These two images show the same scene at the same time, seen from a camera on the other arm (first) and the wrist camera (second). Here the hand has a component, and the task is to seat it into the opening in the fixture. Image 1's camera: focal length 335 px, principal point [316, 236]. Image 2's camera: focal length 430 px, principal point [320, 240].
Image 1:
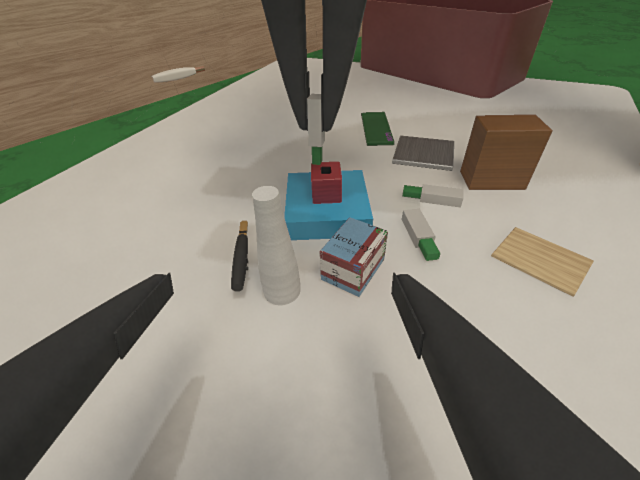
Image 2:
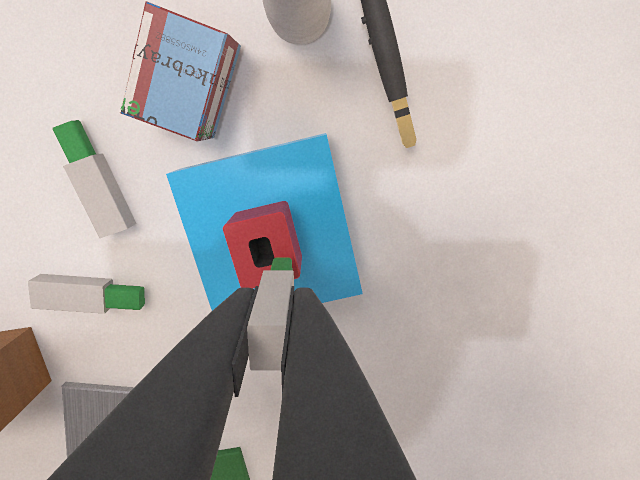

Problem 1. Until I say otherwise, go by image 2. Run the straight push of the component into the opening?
Not yet. Tilt the component's back end 5 degrees toward the viewer, pivoting on its tip. Twist it 13 degrees anticlockwise, as seen from its back end. Shift the component 7.3 mm to the left and 2.2 mm toward the viewer. Then push it straight in.
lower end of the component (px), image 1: [317, 162]
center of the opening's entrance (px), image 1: [326, 170]
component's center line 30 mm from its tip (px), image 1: [316, 112]
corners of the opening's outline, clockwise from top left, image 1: [320, 166], [330, 166], [331, 173], [320, 174]
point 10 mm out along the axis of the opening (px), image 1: [325, 155]
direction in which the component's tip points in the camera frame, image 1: [0.02, 0.79, 0.61]
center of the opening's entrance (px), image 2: [261, 252]
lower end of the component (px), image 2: [282, 269]
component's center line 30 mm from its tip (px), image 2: [272, 325]
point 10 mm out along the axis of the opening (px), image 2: [257, 263]
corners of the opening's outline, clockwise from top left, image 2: [247, 240], [268, 235], [276, 264], [255, 268]
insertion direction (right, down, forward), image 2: [0.00, -0.28, 0.96]
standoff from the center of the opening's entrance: 2.6 mm
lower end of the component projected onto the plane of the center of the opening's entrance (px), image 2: [283, 266]
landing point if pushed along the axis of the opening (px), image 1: [317, 165]
